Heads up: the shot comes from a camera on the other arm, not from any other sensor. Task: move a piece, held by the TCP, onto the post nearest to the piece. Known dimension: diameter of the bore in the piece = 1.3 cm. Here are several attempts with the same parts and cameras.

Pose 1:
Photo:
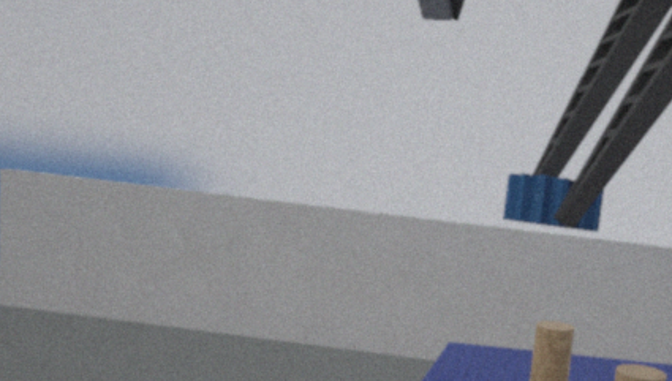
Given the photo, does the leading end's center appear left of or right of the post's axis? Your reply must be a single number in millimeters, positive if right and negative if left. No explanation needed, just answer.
-5.1
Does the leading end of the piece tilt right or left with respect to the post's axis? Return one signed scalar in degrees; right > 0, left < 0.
-1.1
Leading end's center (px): (550,225)

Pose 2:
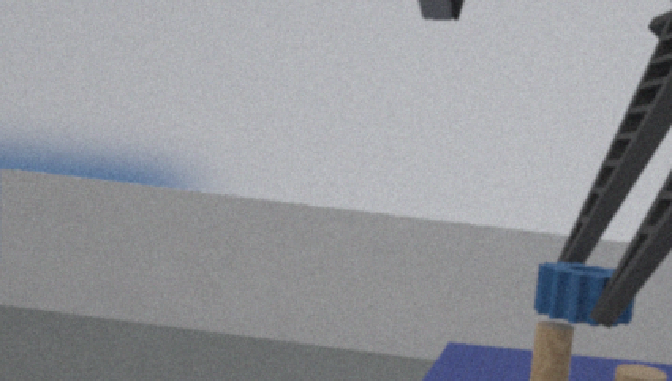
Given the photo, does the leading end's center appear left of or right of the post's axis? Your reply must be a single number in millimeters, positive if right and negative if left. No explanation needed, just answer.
8.1
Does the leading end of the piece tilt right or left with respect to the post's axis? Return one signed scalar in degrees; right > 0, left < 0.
-0.2
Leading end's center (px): (582,314)

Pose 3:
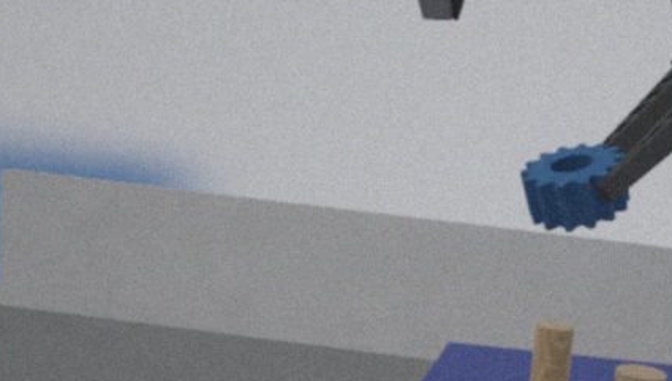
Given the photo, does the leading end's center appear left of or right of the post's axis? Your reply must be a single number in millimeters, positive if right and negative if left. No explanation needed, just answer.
3.2
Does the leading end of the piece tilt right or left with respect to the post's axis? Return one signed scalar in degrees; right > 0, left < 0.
15.5
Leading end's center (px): (579,206)

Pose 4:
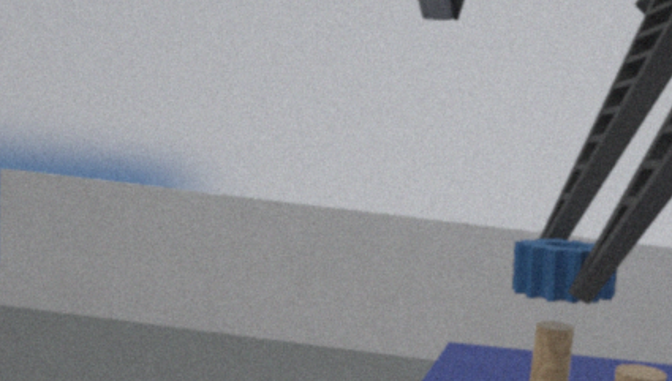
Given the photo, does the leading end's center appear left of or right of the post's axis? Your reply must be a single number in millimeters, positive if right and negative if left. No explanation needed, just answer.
1.3
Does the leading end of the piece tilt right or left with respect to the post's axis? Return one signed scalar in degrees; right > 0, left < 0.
2.6
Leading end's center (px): (563,292)

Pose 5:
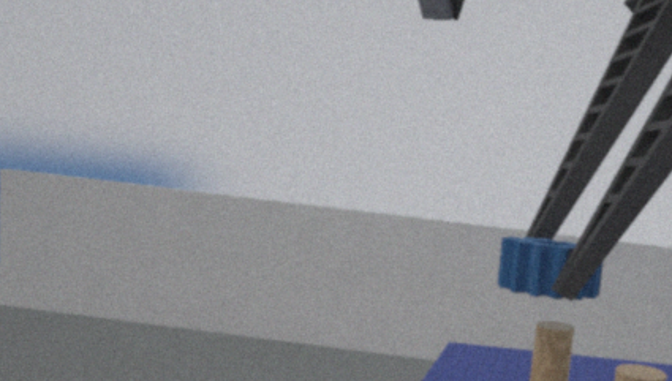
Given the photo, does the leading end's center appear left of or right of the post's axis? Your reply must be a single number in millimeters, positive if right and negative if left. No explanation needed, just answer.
-3.4
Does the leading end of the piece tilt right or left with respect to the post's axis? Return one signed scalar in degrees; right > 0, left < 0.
0.0
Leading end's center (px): (548,289)

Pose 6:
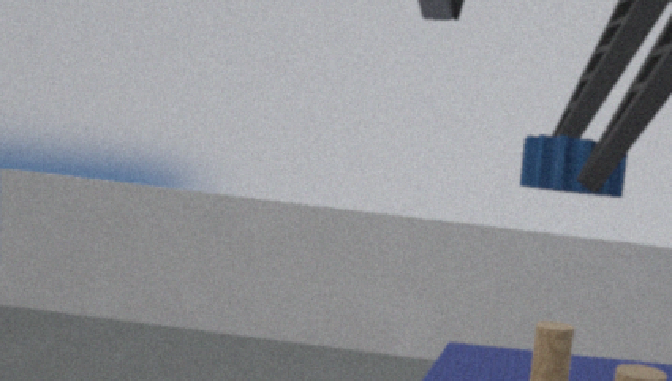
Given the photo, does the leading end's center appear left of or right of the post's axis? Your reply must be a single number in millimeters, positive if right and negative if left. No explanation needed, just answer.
0.0
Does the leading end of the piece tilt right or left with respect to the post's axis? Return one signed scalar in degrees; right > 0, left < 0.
0.0
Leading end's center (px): (570,191)

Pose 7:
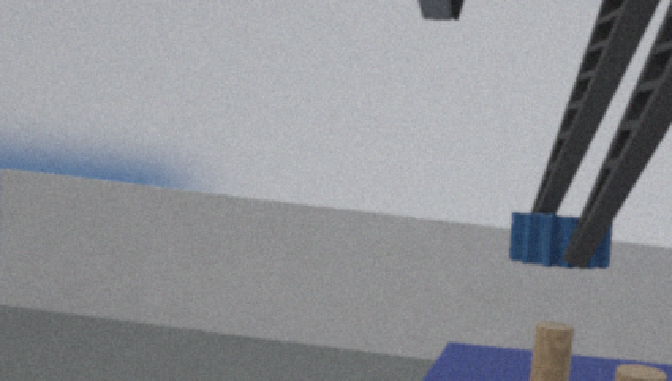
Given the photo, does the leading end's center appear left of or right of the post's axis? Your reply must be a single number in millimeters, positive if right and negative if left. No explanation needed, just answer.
-1.1
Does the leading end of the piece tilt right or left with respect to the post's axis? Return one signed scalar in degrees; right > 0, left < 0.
2.0
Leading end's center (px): (559,262)

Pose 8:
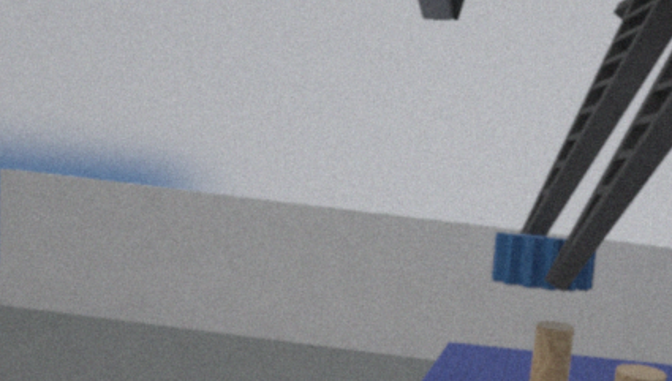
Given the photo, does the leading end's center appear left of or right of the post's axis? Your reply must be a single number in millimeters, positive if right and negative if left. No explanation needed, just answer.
-5.6
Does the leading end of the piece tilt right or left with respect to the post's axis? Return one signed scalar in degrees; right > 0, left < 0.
0.7
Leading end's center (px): (541,284)
